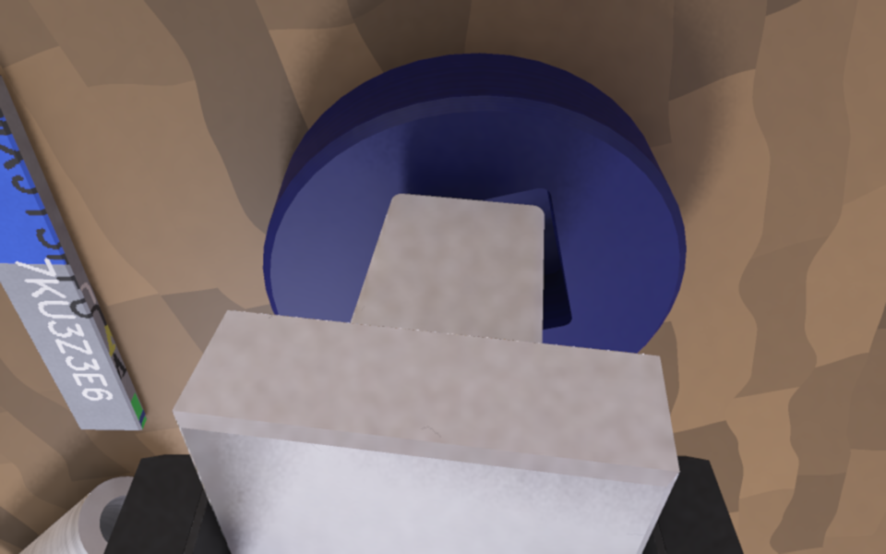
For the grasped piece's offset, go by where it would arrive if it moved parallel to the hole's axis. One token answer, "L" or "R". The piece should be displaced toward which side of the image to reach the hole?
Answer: R

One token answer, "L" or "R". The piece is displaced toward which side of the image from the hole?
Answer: L

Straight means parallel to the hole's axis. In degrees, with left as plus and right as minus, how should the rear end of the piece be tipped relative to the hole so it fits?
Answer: -7.8°

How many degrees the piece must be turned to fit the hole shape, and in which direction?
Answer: 15.4° counterclockwise

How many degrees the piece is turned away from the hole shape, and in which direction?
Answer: 15.4° clockwise

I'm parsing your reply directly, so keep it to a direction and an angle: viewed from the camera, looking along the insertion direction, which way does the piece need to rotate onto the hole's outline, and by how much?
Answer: counterclockwise 15.4°

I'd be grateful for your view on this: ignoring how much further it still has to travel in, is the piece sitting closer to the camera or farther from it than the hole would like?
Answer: closer

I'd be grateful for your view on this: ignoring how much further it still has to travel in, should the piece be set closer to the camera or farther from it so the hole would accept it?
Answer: farther
